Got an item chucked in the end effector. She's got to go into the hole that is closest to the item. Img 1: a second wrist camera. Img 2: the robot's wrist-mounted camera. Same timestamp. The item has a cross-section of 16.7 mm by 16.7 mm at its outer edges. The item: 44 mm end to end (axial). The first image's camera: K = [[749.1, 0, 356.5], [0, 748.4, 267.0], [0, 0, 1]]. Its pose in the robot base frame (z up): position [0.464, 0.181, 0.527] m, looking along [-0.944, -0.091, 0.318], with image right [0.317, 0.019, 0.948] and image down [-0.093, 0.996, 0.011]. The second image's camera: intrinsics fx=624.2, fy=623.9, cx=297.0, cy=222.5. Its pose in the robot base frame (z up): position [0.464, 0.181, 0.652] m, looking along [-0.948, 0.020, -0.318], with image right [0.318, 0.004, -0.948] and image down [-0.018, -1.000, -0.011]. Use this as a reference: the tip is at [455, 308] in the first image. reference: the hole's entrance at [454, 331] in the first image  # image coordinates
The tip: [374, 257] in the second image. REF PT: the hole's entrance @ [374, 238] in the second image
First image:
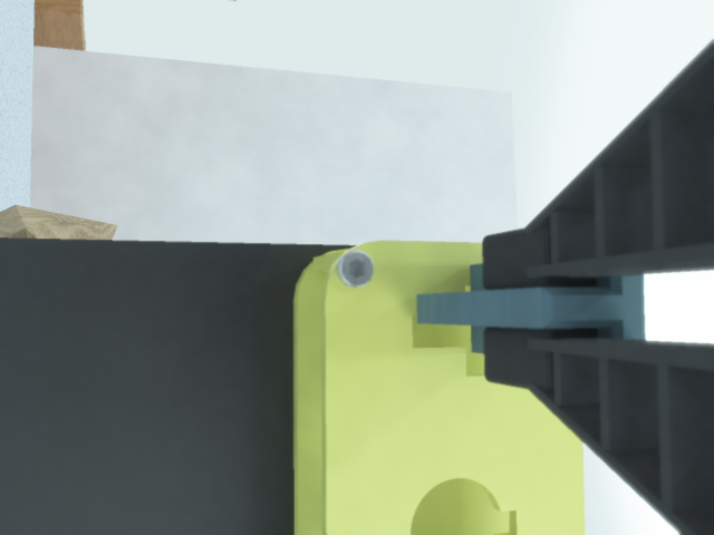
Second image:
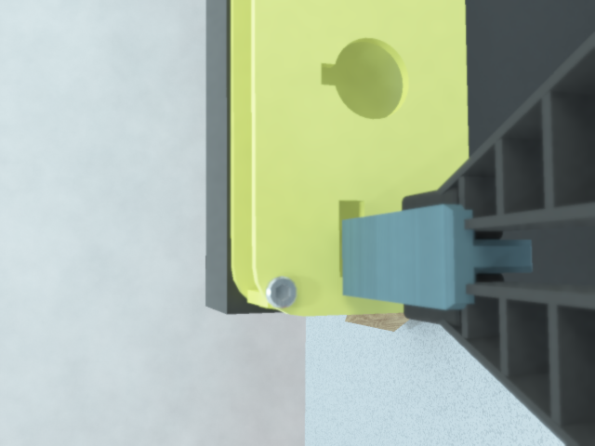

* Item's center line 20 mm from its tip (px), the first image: [508, 308]
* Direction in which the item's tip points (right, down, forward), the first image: [-0.32, 0.06, 0.95]
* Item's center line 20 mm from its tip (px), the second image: [418, 257]
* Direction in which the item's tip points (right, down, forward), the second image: [-0.32, 0.06, 0.95]
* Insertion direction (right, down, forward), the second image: [-0.32, 0.06, 0.95]
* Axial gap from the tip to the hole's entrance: 0.2 mm
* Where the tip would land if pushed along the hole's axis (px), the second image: [374, 257]
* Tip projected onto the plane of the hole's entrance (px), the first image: [454, 308]
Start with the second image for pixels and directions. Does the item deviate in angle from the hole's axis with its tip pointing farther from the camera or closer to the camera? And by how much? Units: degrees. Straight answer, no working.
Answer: 0 degrees
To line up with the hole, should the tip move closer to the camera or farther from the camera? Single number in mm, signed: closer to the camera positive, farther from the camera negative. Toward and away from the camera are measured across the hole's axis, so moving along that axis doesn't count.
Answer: -0.3
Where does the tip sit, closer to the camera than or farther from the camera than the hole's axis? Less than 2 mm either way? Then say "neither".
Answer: neither
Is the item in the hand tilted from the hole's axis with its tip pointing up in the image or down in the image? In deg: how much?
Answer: 0 degrees
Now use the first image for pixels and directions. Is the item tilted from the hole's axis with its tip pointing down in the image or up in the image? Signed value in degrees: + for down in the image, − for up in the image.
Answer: 0
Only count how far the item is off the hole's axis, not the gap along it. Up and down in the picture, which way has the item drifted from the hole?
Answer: Up
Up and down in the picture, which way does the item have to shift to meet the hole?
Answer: Down
